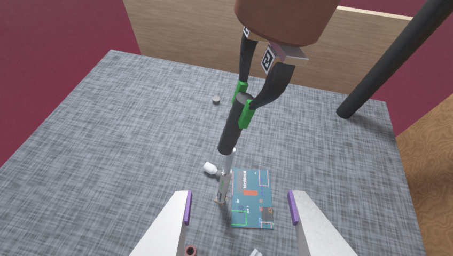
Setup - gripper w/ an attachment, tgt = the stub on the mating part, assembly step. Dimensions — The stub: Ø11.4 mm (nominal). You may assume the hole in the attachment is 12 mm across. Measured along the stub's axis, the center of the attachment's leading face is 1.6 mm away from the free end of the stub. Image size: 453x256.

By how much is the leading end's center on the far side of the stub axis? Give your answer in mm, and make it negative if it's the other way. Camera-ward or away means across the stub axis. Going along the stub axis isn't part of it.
-2.4

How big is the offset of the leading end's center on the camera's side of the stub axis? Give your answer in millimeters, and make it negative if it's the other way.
2.4

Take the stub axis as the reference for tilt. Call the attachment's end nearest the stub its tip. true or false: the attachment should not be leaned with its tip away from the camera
false

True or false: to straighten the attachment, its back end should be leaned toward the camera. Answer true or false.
true

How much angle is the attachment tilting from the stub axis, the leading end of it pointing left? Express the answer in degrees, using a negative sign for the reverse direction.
8

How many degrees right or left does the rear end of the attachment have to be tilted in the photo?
8° left.

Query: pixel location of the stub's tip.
(231, 149)

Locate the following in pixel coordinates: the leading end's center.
(224, 148)

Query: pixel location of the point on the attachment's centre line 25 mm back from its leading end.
(229, 137)

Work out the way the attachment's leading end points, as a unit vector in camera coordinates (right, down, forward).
[-0.25, 0.65, 0.72]

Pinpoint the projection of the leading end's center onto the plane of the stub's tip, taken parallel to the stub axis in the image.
(224, 149)
